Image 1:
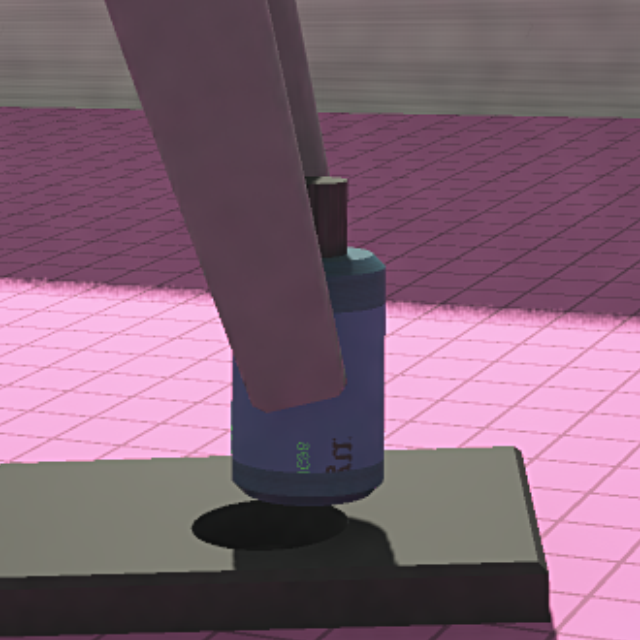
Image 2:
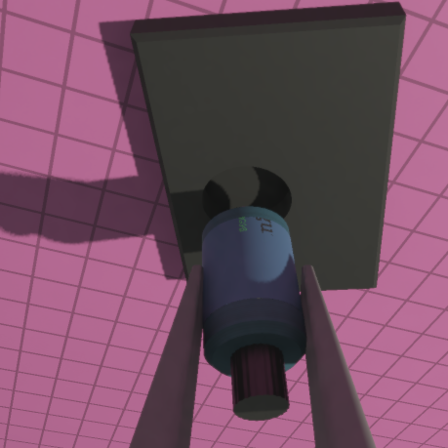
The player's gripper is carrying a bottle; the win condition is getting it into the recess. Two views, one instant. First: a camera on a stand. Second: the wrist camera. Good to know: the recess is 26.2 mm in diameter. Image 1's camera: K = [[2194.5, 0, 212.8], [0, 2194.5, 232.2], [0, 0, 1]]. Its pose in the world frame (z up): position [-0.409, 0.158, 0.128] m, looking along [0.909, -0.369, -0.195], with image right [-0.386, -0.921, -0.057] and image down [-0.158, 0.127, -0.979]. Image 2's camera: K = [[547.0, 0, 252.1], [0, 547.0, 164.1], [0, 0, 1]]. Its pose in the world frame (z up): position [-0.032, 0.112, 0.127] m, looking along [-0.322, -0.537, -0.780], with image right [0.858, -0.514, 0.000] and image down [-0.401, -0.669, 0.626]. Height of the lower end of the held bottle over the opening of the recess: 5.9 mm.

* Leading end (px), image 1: (307, 490)
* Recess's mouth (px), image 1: (269, 523)
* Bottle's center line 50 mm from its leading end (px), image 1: (308, 188)
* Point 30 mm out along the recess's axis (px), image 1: (260, 348)
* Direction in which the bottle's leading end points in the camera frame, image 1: [0.00, 0.99, 0.12]
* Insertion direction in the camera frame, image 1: [0.06, 0.98, 0.19]
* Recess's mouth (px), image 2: (246, 201)
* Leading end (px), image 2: (245, 231)
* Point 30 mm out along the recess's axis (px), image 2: (245, 283)
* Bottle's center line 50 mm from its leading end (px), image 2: (260, 402)
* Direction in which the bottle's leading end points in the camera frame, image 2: [-0.08, -0.66, 0.75]
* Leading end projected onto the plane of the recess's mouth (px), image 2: (245, 217)
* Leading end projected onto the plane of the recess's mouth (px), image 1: (309, 524)
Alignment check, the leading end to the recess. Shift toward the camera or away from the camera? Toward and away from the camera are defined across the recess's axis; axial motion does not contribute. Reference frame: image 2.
Toward
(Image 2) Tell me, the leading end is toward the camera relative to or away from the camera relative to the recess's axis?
Away
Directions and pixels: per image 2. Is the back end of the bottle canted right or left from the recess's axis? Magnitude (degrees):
Right, 5 degrees
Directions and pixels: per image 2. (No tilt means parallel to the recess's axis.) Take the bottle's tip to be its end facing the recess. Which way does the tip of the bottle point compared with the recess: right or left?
Left
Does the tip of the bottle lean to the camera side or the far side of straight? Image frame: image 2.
It leans to the camera side, by 3°.
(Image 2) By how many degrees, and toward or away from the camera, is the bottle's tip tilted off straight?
3 degrees, toward the camera.
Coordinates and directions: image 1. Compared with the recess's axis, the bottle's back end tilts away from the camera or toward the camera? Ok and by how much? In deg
Away, 4 degrees
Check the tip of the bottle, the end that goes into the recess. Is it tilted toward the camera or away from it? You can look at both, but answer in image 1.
Toward the camera
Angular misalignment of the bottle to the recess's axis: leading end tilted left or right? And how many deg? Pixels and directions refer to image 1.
Left, 3 degrees
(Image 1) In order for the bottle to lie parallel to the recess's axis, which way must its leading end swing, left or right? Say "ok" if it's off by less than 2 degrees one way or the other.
Right
